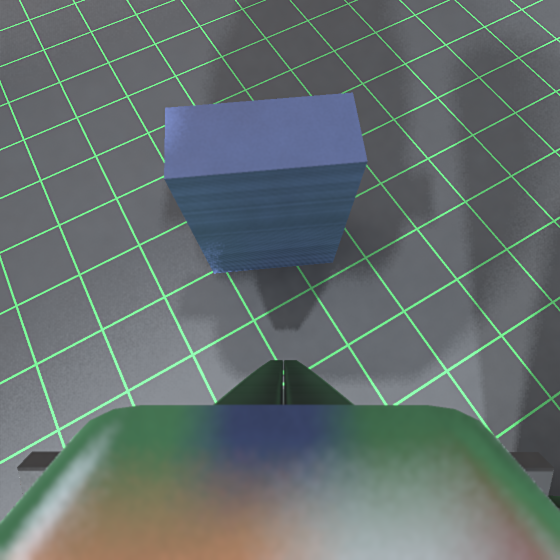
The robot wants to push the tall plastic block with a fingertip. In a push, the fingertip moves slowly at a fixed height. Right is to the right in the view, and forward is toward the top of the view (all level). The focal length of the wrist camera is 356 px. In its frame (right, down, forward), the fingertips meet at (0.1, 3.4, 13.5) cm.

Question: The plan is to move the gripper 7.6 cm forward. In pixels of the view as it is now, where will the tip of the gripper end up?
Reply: (283, 195)

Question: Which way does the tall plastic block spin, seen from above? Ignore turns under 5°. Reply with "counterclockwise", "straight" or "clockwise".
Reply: counterclockwise
